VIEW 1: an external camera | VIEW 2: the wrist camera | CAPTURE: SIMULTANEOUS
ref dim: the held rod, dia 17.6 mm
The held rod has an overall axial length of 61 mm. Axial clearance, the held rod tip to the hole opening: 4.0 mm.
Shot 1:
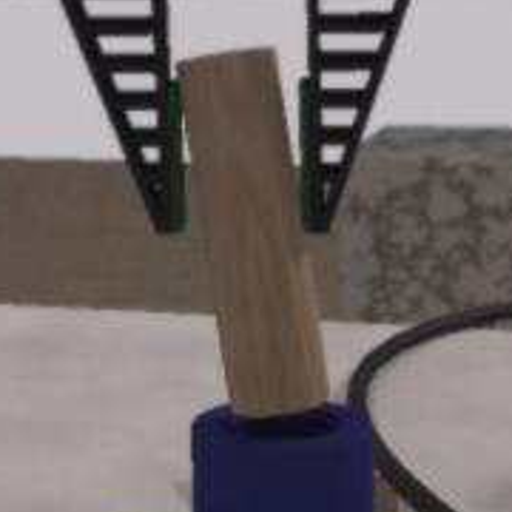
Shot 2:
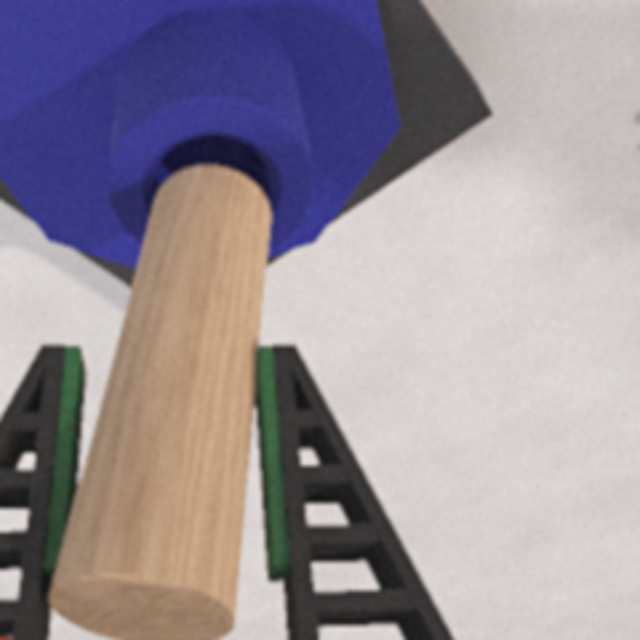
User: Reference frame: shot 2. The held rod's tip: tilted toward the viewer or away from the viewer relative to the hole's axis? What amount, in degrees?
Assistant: 1° away
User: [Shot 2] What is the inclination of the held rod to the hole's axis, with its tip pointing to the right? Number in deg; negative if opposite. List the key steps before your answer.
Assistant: Tip at [212, 215]
50 mm back along its center line: [159, 513]
If it were straight, that would be at [226, 519]
The difference has a component of 66.4 px to the left
At about 9.62 px/mm, that's 66.4 / 9.62 = 6.9 mm
Its tail end leans asin(6.9 / 50) = 8° that way, so its tip points to the right
Answer: 8
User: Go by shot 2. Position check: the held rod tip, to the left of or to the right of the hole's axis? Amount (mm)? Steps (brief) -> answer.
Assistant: Tip at [212, 215], hole at [211, 193]
Gap along the axis ≈ 4.0 mm
Pushed straight in, it lands at [211, 199]
Its miss has a component of 0.9 px to the left
Scale that way ≈ 6.53 px/mm
Offset = 0.9 / 6.53 = 0.1 mm
Answer: 0.1 mm left
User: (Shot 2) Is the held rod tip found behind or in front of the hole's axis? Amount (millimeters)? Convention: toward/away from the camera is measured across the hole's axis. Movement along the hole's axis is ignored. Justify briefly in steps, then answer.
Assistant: Shot 2: tip at [212, 215], hole at [211, 193]
Shot 1: tip at [280, 401], hole at [281, 422]
Let g be the gap along the axis, d the offset away from shot 2's camera, and s the offset to the right in shot 2
s ≈ -0.1 mm
In shot 2 it looks 3.3 mm out along the axis: 0.6 g + 0.8 d = 3.3
In shot 1 it looks 3.5 mm out along the axis: 0.96 g - 0.28 d = 3.5
Solving: g = 4.0 mm, d = 1.1 mm
Answer: 1.1 mm behind
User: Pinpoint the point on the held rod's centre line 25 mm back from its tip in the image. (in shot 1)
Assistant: [257, 258]
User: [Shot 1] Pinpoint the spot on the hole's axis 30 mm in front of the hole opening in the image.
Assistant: [278, 250]
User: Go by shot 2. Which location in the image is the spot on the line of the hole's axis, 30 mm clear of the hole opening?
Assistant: [219, 340]
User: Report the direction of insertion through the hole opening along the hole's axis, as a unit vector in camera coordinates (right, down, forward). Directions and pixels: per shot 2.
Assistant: [-0.05, -0.77, 0.64]
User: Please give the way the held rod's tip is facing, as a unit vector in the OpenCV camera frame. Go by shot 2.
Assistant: [0.09, -0.75, 0.65]
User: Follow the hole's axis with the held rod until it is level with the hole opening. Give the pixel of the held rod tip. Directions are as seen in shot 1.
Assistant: [280, 424]
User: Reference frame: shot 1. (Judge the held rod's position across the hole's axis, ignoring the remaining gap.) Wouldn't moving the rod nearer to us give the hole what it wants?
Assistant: No
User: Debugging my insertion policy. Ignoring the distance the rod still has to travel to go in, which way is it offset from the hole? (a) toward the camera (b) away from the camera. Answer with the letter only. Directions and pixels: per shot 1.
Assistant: a
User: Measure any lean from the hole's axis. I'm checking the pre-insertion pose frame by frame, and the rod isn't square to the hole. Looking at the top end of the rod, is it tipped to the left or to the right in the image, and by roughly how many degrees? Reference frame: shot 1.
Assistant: To the left, about 8°
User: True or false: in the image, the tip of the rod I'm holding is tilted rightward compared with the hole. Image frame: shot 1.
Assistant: True
